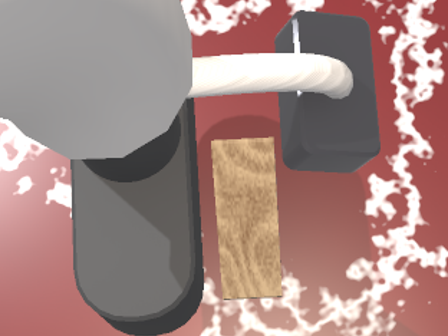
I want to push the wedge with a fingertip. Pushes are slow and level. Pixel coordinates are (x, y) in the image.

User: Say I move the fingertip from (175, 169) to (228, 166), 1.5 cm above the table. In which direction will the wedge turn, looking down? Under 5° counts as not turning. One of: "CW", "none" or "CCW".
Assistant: CW

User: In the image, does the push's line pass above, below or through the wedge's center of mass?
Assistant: Above it

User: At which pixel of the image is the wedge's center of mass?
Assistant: (247, 204)

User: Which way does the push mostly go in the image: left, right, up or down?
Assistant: right
